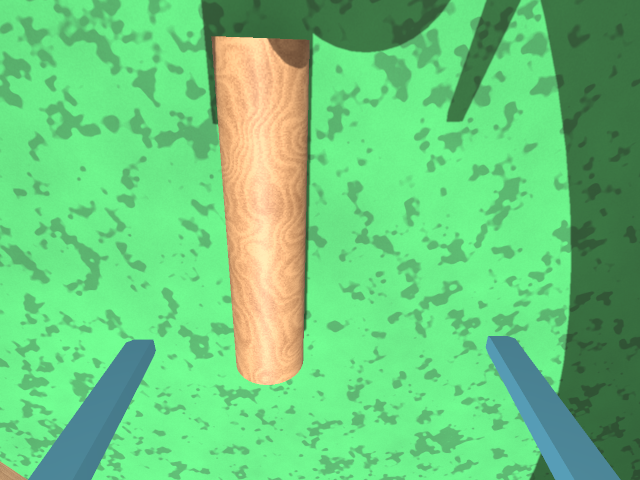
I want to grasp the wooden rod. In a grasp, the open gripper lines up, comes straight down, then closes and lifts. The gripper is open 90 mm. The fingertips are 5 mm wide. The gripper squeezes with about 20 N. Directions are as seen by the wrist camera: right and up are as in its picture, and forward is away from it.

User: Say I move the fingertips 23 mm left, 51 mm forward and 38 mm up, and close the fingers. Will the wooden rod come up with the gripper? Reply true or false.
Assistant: false
